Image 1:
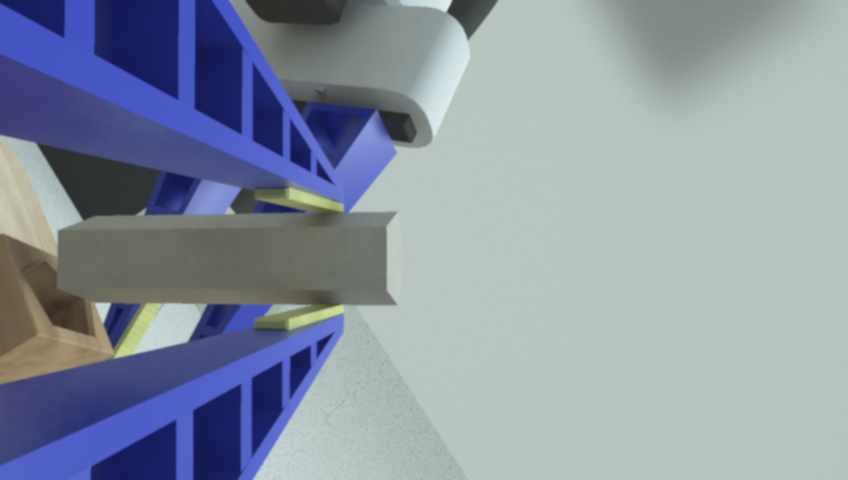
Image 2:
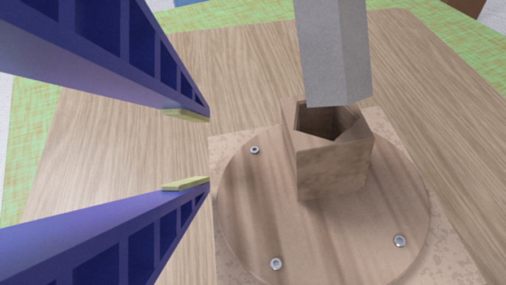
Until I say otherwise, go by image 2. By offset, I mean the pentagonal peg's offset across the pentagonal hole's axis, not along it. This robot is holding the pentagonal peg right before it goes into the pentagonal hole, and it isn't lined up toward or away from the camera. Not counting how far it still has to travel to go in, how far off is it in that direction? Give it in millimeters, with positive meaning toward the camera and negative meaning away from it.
+3 mm

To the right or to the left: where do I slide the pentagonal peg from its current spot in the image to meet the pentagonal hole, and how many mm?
To the left, 4 mm

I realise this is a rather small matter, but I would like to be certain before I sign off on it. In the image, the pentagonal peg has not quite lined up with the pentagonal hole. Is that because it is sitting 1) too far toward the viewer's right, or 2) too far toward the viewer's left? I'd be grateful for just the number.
1

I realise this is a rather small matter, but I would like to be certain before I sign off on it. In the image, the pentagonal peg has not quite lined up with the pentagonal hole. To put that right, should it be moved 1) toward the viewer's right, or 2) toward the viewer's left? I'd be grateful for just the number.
2

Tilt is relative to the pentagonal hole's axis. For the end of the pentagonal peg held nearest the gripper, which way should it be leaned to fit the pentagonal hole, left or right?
right

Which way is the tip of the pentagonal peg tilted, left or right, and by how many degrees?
Right, 11 degrees

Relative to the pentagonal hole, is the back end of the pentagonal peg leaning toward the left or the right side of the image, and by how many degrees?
Toward the left side, 11 degrees

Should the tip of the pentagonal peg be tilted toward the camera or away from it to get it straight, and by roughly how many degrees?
Away from the camera, 32°

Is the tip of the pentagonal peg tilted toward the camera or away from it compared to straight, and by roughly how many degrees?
Toward the camera, 32°
